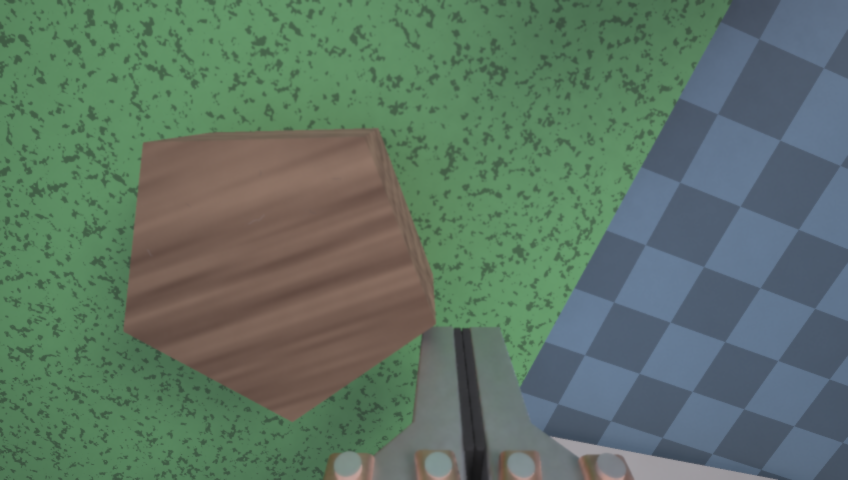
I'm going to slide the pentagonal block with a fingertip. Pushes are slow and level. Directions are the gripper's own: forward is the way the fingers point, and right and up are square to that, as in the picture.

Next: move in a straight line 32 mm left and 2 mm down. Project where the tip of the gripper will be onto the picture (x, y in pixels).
[335, 363]

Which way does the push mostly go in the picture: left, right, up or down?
left

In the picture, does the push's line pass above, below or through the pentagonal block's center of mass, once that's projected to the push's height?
Below it

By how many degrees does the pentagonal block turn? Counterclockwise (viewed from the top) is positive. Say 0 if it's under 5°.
-17

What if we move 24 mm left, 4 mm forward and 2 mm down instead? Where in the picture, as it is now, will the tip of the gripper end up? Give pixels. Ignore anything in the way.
[367, 352]

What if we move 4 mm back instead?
[460, 370]
